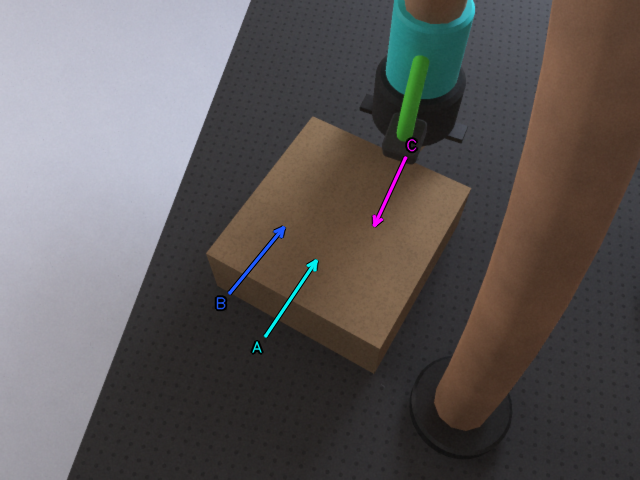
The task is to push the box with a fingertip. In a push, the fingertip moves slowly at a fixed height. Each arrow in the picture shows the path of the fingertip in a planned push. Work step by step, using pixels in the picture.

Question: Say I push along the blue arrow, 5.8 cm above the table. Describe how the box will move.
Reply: Center of mass: [341, 238]
Path: [229, 293] to [283, 228]
Looking along the push, its line passes 4.6 cm left of the center of mass.
Pushing on the left turns it clockwise.
Answer: It slides, and turns clockwise by about 15° (seen from above).
